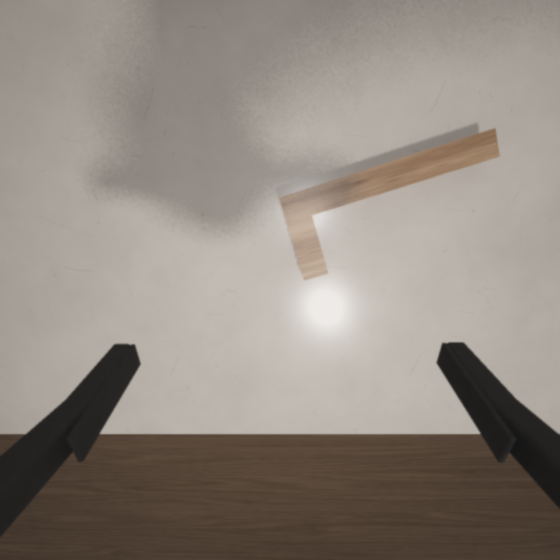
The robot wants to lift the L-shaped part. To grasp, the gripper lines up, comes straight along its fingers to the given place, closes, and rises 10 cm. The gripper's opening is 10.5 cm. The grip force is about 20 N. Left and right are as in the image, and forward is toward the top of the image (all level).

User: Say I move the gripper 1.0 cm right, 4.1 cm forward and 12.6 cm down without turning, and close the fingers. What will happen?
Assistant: A finger catches its edge, and pushes it aside.
